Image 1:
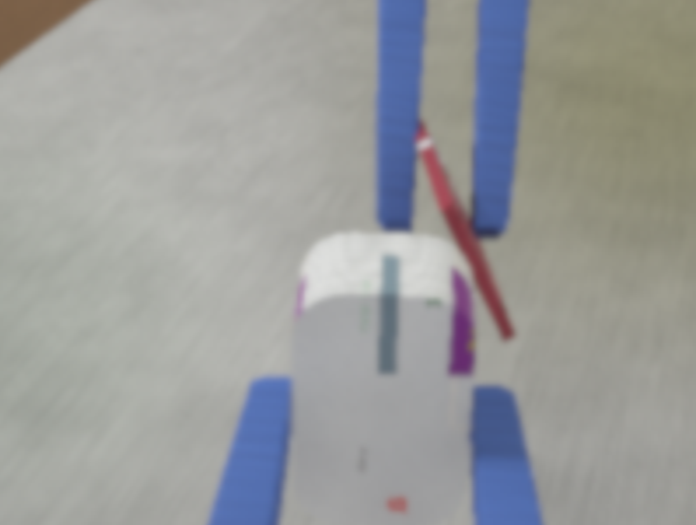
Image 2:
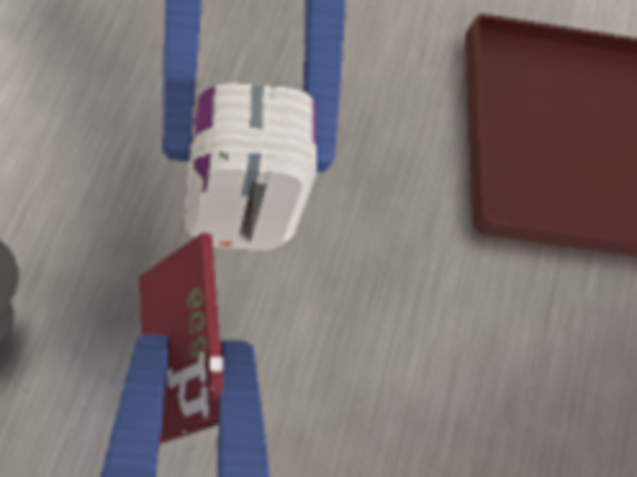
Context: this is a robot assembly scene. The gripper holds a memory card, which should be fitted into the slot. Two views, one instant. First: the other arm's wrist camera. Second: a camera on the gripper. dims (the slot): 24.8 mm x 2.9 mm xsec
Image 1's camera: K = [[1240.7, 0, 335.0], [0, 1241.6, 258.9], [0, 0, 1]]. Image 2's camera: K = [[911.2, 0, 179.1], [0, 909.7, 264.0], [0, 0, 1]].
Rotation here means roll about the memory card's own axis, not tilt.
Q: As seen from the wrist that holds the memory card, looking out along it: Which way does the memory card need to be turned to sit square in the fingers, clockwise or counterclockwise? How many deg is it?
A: 29° counterclockwise

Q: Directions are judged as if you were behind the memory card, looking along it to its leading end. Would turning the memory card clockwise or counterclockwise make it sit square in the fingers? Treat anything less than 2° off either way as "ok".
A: counterclockwise

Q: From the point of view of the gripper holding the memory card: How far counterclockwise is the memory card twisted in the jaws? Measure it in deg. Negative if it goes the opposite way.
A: -29
